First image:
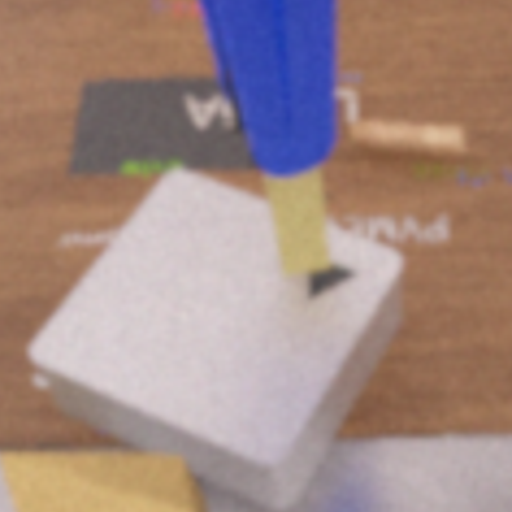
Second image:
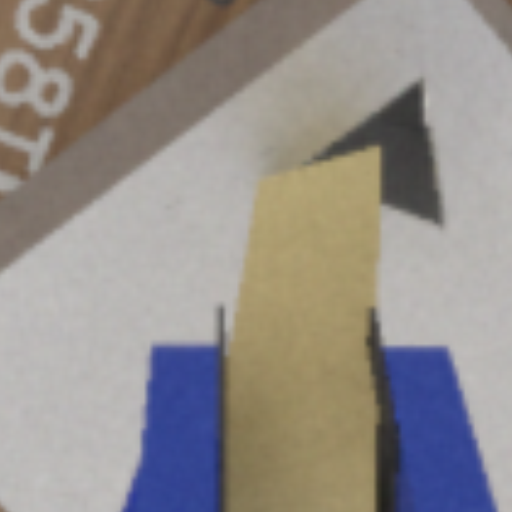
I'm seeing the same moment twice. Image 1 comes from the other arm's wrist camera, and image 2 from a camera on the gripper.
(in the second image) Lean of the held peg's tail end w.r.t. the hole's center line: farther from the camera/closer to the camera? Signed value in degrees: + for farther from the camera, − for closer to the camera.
0
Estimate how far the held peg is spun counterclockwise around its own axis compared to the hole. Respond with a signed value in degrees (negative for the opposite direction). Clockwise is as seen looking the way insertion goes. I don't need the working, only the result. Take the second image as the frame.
-20
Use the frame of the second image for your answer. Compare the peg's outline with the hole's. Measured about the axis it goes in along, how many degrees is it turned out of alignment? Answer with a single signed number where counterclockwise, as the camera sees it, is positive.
-20 degrees
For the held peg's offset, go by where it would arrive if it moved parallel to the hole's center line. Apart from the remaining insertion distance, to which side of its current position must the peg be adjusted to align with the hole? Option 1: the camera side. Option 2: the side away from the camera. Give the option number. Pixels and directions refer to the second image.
1
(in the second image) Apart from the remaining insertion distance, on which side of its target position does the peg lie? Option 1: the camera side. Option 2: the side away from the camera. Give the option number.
2
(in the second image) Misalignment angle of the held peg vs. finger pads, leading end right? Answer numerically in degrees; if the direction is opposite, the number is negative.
5
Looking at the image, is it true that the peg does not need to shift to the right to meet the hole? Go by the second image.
No
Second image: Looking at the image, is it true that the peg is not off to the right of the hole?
Yes
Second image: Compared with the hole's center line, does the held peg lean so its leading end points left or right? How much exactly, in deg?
right, 3°
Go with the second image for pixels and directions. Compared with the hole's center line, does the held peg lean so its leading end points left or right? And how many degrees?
right, 3°
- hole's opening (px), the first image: [324, 274]
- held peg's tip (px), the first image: [304, 262]
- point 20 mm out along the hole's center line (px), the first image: [319, 225]
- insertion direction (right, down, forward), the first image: [0.03, 0.52, 0.85]
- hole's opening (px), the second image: [386, 161]
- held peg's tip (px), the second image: [330, 194]
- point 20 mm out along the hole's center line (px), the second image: [397, 247]
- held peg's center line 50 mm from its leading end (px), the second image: [310, 460]
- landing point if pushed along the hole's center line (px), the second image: [330, 192]
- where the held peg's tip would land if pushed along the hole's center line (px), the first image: [304, 263]
